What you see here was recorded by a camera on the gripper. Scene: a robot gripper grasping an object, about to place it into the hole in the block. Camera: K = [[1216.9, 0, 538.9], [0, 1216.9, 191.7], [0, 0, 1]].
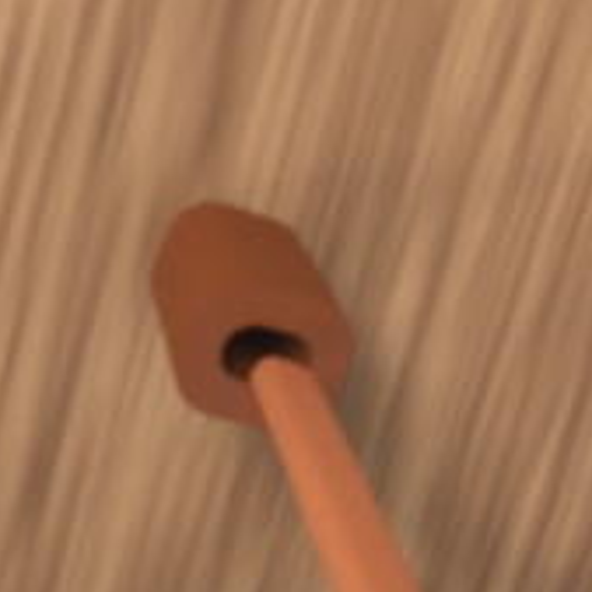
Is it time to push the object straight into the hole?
Yes. It's lined up and straight, so slide it straight in.
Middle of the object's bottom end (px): (278, 368)
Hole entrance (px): (266, 357)
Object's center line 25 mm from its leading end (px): (314, 449)
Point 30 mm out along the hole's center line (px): (307, 452)
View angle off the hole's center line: 27.9 deg
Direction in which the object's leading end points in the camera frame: [-0.38, -0.31, 0.87]
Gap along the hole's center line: 5 mm
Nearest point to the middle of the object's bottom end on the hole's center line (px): (272, 371)
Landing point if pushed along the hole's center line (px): (272, 354)
